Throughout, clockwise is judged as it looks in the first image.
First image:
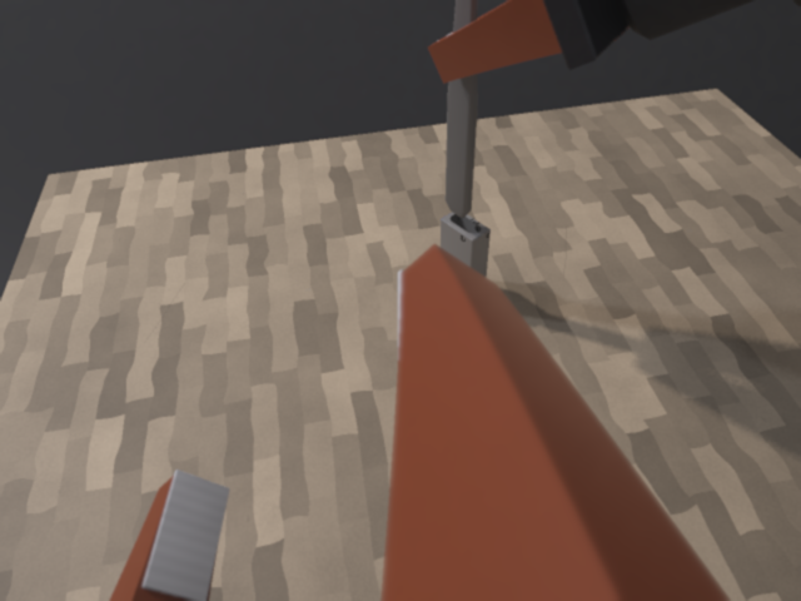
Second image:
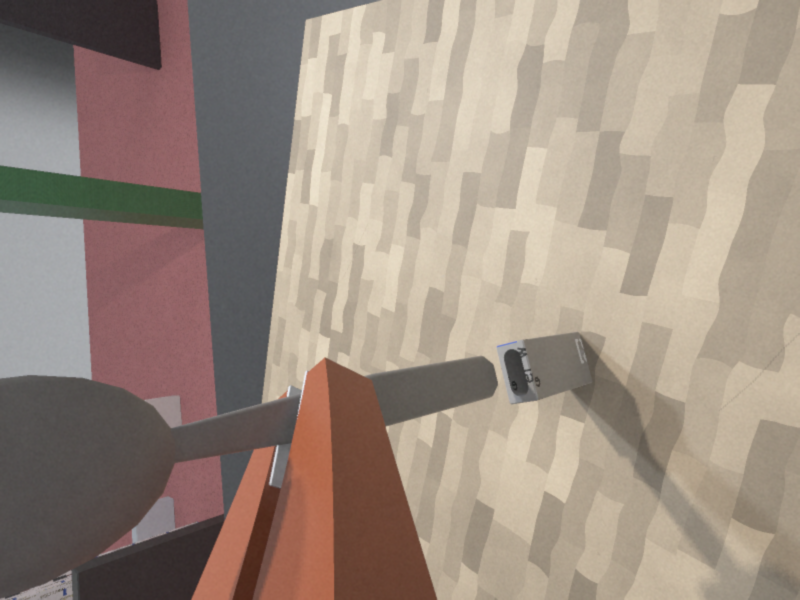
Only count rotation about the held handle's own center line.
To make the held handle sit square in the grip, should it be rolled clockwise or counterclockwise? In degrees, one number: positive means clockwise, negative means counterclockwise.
-18
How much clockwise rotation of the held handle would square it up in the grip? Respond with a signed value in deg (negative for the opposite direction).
-18
